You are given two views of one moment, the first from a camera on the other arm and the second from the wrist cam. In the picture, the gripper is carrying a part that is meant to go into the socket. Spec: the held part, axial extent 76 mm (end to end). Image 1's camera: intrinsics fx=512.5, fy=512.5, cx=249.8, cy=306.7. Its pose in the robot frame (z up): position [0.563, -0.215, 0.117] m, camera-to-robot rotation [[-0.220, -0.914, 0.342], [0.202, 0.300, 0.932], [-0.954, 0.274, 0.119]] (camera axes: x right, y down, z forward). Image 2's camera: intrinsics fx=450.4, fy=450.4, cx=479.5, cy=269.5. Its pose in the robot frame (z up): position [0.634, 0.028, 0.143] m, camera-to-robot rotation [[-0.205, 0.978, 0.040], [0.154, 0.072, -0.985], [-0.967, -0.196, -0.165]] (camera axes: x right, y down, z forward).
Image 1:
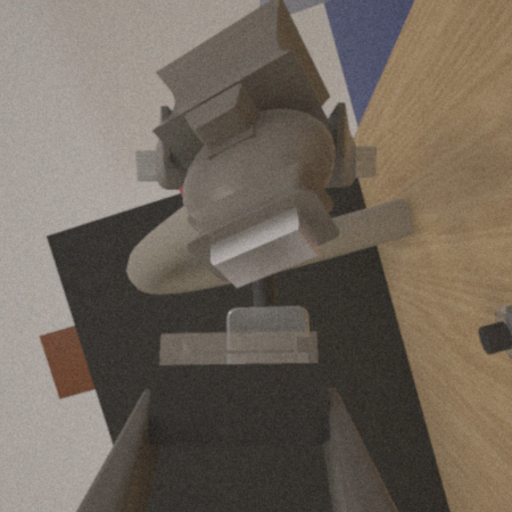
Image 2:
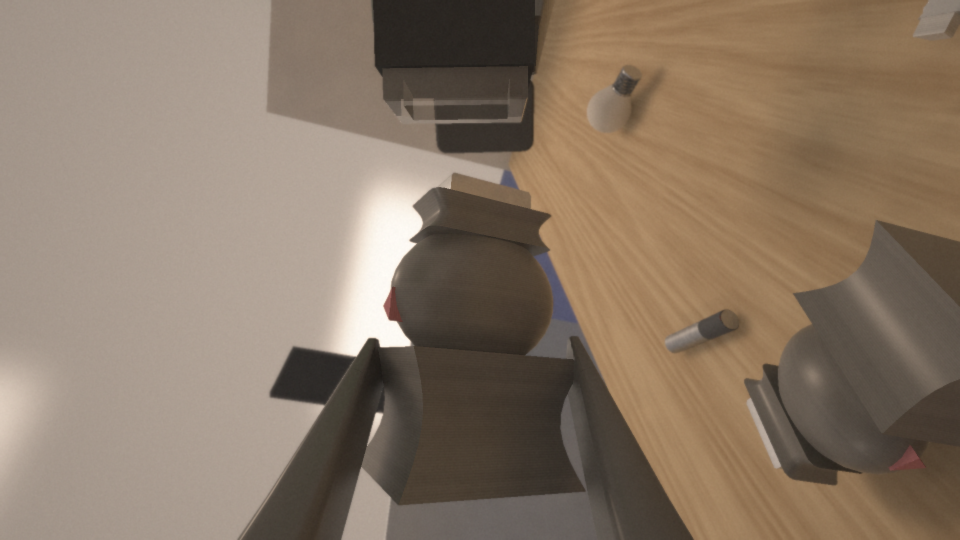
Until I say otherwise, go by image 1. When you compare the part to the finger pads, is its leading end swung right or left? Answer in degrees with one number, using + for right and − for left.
4.0

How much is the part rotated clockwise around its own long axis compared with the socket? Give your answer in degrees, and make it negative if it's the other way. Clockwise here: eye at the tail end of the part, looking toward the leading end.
27.6

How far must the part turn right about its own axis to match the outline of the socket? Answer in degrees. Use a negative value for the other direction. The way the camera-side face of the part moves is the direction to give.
27.6

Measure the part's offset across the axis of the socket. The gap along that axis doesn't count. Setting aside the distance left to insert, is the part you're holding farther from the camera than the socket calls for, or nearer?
Nearer

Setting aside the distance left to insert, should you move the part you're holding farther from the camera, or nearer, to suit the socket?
Farther

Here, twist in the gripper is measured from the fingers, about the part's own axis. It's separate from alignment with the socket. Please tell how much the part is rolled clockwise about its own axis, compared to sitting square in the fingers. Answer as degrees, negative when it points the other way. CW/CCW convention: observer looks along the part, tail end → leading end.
28.2

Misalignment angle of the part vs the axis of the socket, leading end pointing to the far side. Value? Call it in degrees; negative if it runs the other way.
-16.5

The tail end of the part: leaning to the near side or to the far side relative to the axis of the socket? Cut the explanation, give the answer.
far side

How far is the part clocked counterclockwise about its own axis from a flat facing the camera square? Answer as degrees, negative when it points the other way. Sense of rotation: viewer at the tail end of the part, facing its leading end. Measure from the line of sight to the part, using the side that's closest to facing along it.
-24.2

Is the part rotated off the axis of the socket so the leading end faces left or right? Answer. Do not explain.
right

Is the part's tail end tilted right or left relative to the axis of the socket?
left
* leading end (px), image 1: (265, 260)
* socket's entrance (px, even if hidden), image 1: (240, 343)
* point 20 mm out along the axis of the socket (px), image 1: (240, 268)
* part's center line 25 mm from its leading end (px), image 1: (257, 190)
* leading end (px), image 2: (483, 189)
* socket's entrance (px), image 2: (458, 112)
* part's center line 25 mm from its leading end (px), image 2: (477, 275)
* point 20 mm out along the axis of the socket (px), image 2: (459, 188)
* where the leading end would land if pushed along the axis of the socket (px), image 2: (483, 118)
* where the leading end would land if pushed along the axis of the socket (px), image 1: (267, 337)
